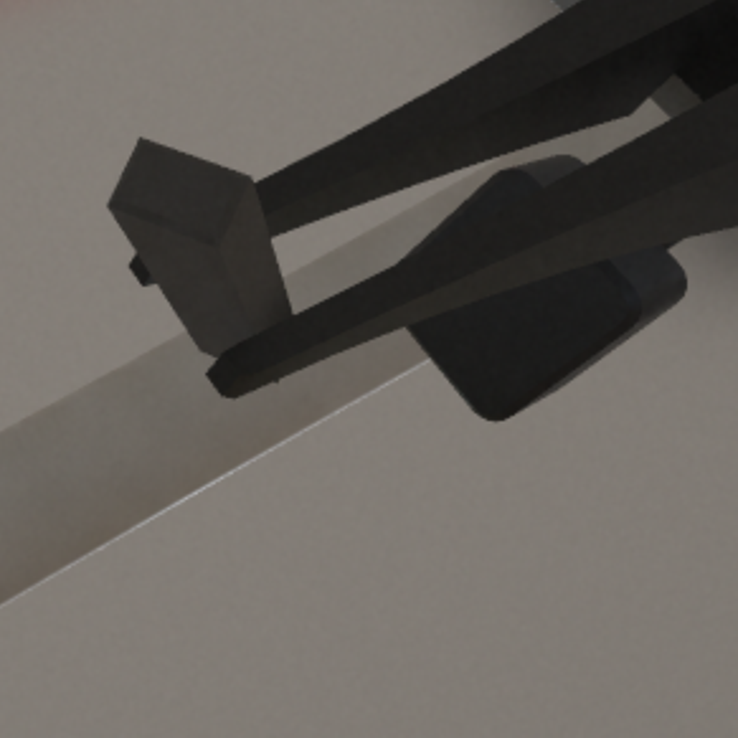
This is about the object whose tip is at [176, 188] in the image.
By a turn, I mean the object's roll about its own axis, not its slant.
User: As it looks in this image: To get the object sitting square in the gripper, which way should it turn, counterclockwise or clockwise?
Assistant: clockwise
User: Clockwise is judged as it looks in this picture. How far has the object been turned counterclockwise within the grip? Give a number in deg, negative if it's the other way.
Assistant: 31
